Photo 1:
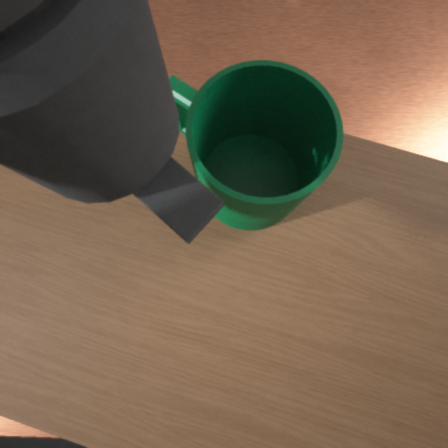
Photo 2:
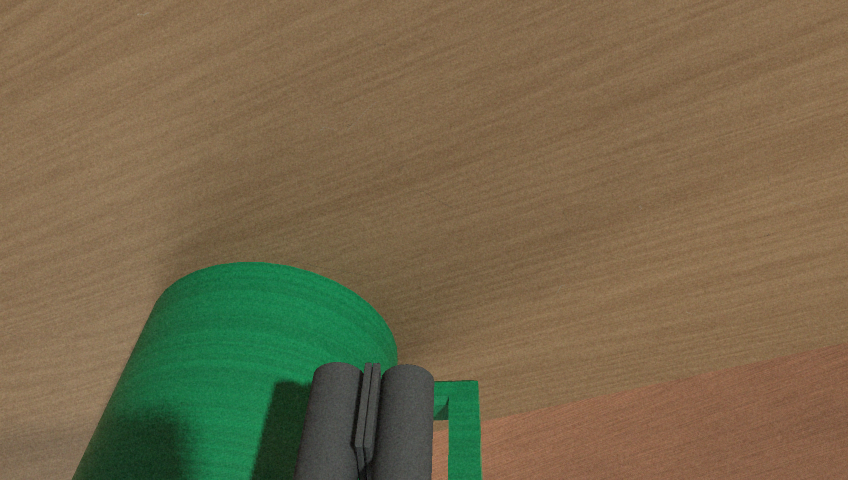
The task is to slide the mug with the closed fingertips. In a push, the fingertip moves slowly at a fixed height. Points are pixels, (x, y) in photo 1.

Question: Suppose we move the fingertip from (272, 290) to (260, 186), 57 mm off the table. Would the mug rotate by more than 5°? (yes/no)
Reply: no
